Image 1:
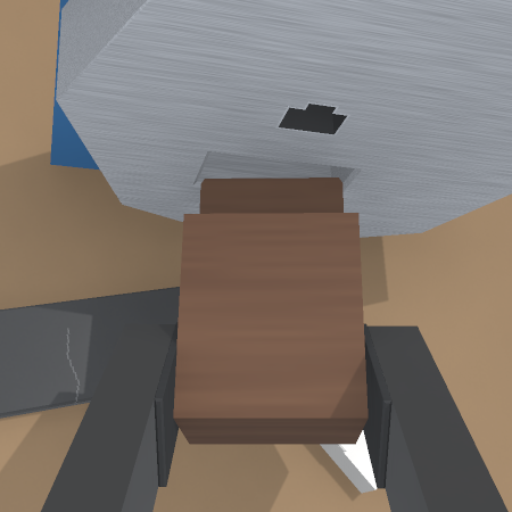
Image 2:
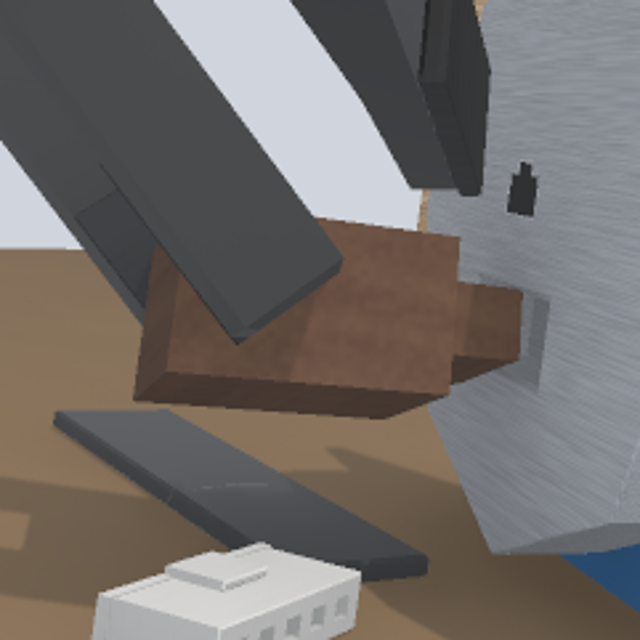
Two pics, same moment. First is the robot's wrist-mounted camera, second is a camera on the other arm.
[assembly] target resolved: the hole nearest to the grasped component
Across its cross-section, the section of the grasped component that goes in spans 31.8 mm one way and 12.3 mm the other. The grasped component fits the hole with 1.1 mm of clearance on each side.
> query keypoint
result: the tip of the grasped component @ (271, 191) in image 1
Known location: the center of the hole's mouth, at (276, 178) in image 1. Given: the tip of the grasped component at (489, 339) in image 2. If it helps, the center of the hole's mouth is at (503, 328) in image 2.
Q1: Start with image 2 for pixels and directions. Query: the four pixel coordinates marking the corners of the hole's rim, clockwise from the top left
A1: (475, 277), (547, 301), (536, 386), (464, 352)
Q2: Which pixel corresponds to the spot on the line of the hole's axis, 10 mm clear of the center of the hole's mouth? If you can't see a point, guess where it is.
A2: (451, 324)
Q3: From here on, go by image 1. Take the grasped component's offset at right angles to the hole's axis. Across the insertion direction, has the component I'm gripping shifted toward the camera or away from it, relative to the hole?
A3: It has shifted away from the camera.
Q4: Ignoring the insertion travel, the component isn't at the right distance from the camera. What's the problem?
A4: It's too far from the camera.
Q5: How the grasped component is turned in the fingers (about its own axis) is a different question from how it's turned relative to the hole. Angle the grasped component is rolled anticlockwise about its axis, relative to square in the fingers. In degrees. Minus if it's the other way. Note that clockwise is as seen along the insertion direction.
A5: 2
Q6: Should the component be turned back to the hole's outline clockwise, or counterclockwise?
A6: clockwise
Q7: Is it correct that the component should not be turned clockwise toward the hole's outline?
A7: No
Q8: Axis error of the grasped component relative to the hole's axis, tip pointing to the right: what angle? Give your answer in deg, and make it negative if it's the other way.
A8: 2
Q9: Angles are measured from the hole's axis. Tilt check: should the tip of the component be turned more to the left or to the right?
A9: left
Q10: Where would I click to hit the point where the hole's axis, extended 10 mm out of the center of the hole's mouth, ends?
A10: (278, 217)
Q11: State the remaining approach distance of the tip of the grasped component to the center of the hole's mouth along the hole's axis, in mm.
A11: 2.2 mm
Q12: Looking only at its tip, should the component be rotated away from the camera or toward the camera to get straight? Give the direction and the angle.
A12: Toward the camera, 3°
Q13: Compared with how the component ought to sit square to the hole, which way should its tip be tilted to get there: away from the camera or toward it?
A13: Toward it
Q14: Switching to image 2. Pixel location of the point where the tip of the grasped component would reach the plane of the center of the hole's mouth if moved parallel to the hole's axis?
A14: (501, 340)
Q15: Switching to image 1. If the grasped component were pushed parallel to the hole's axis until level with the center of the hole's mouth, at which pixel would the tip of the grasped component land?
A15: (271, 182)
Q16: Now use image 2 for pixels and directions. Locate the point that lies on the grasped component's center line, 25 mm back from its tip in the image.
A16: (351, 325)
